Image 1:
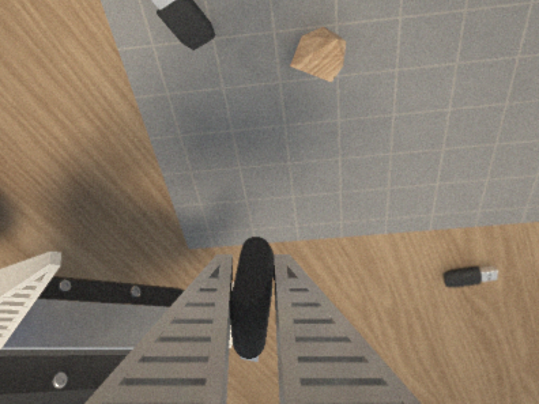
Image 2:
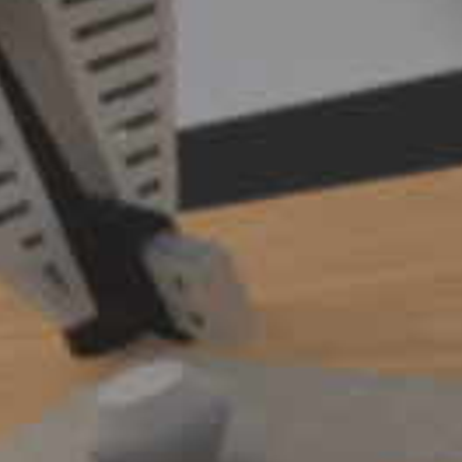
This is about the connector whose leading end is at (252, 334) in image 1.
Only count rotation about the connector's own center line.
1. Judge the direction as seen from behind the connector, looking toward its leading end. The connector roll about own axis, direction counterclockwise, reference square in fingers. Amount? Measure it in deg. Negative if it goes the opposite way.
-10

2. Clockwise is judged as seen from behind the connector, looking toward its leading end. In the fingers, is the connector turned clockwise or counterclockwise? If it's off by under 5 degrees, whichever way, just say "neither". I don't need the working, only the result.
clockwise

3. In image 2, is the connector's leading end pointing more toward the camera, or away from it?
toward

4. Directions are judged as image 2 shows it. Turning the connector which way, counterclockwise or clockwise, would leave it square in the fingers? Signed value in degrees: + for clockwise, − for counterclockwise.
+10
